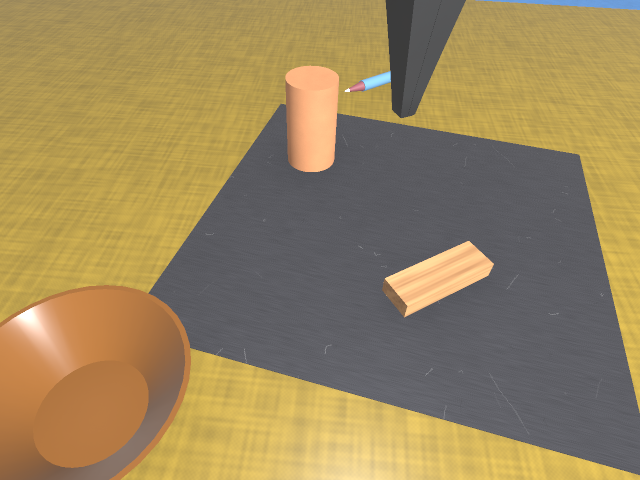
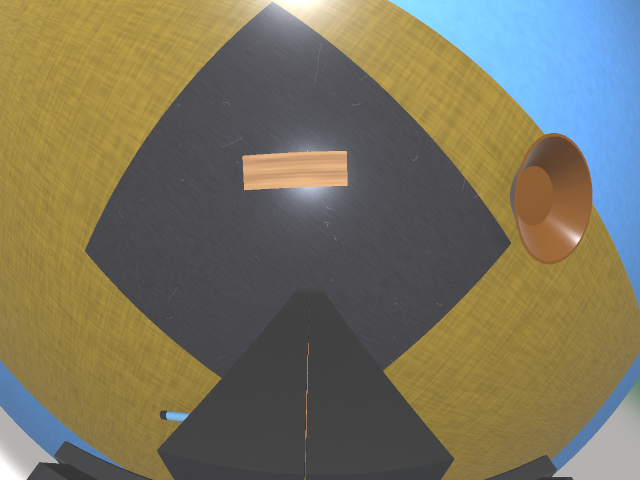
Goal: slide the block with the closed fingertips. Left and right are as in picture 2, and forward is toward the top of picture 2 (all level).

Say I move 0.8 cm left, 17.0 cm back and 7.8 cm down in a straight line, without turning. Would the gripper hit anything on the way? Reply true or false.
true
